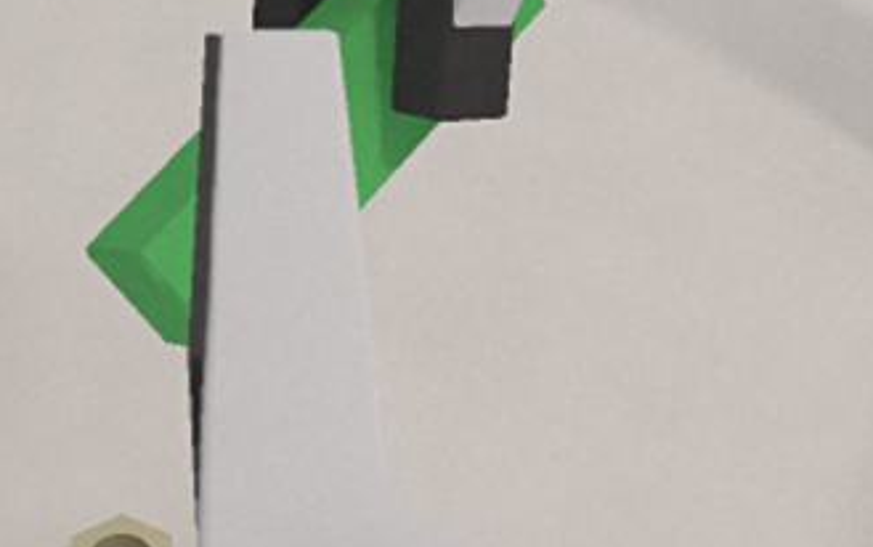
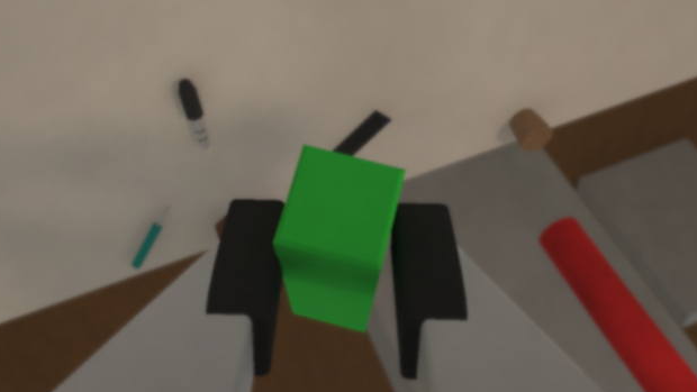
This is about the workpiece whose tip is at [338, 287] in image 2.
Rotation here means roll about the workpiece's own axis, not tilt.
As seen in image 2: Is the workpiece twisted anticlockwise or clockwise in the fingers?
Clockwise
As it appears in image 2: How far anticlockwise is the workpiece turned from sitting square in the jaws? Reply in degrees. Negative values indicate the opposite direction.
-13.5
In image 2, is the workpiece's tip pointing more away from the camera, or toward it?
Away
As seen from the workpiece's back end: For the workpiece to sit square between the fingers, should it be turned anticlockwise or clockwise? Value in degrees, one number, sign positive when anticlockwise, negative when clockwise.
13.5
